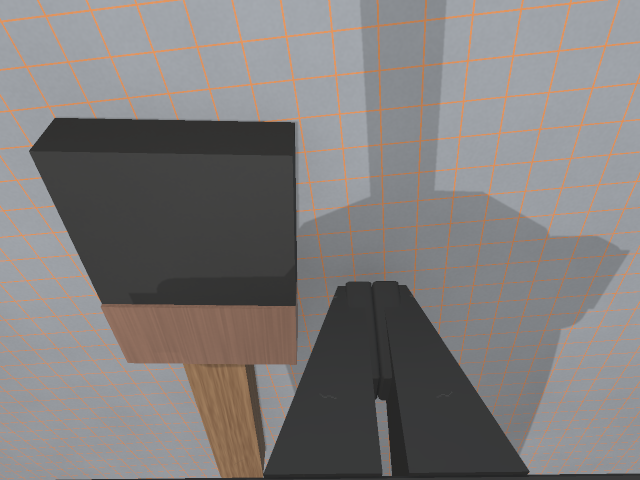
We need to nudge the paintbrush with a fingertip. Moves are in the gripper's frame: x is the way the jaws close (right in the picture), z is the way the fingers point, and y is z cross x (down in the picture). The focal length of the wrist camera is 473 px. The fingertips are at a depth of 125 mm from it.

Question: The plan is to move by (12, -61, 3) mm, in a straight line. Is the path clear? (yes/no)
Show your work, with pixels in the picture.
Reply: Path of the gripper's tip: (370, 294) to (456, 70)
Height above the table: 6 mm to 6 mm
Nothing is in the way.
Answer: yes

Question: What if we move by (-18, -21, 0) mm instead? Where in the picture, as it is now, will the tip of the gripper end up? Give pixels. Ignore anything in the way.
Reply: (299, 241)

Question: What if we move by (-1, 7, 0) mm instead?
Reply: (365, 310)

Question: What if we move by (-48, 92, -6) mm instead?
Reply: (237, 444)
